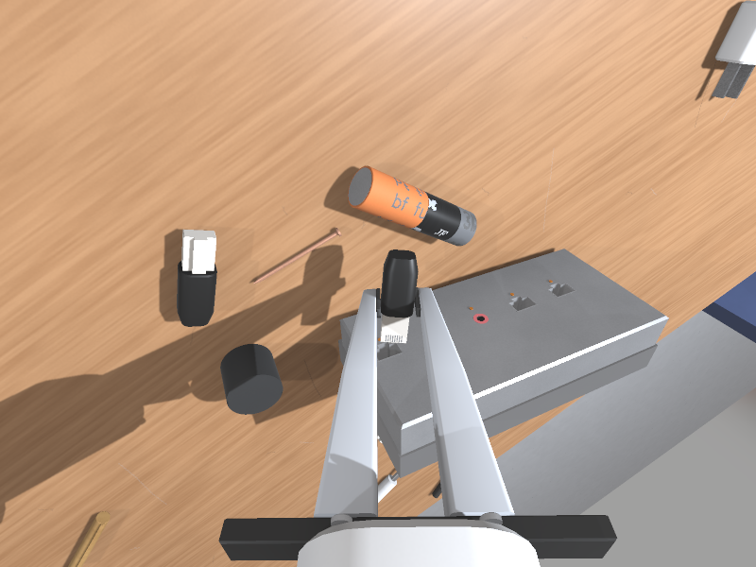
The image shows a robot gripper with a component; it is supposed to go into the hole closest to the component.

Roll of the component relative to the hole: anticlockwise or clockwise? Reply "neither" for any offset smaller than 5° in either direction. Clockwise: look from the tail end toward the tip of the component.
clockwise

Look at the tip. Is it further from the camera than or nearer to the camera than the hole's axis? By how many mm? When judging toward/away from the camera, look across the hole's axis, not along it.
nearer, 2.0 mm

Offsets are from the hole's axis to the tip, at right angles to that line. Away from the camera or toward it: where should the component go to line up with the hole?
Away from it

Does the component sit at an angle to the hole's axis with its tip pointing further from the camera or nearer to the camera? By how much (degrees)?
nearer, 12.5°

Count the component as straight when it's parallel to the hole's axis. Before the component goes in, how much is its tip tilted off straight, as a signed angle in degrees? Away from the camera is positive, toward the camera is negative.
-12.5°

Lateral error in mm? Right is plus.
2.7 mm

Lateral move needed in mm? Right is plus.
-2.7 mm

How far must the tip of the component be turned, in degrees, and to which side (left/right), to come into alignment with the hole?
6.0 degrees, right

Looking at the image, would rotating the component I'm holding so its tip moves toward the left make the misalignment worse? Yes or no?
Yes

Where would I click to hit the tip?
[393, 338]

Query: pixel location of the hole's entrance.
[387, 351]

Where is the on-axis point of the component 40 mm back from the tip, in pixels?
[401, 257]

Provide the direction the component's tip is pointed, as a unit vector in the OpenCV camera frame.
[-0.07, 0.90, 0.43]

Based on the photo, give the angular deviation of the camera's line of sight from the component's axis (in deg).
57.5°

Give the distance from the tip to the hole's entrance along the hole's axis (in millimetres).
10.3 mm

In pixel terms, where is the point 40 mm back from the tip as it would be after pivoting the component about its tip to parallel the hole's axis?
[392, 267]
